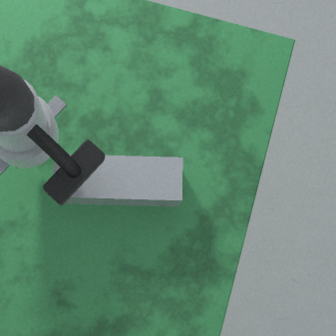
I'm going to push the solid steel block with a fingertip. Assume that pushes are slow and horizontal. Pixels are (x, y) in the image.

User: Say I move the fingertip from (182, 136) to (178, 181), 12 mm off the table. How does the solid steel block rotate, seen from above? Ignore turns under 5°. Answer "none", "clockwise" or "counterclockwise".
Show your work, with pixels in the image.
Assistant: In the image, it goes mostly down.
The center of mass is at (118, 181).
The push's line passes right of the center of mass.
Pushing down, right of the center of mass, turns it clockwise.
Answer: clockwise
